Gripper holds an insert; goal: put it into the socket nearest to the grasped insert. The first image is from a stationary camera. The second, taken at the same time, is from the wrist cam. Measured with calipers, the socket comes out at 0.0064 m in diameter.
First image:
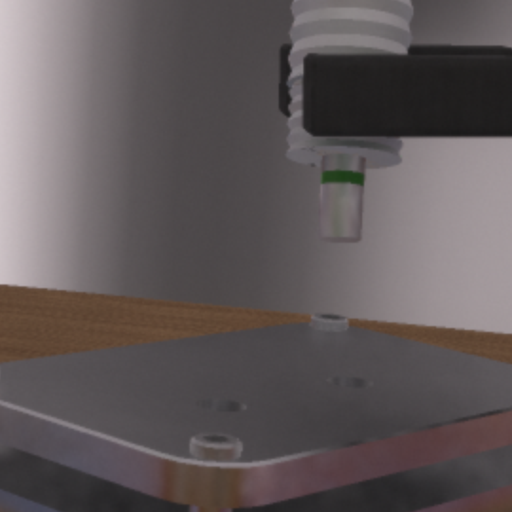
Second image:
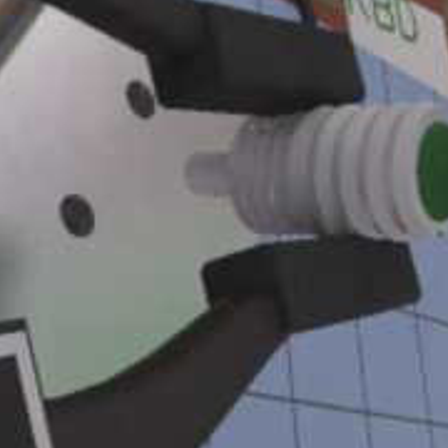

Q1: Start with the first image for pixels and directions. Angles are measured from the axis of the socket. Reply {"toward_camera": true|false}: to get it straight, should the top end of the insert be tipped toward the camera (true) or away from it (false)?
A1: {"toward_camera": true}
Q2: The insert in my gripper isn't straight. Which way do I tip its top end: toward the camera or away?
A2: Toward the camera.
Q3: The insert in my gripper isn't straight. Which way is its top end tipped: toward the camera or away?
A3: Away from the camera.
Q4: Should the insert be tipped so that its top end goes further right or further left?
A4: right
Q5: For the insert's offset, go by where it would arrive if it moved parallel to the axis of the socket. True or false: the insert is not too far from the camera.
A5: True
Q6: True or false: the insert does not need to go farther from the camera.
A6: False
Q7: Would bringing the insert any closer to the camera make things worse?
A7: Yes
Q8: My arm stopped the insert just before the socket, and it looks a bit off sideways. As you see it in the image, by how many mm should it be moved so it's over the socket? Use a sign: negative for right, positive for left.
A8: -3.4 mm
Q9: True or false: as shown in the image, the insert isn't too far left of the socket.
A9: False
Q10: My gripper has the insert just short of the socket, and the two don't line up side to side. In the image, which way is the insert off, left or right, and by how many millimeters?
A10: Left, 3.4 mm
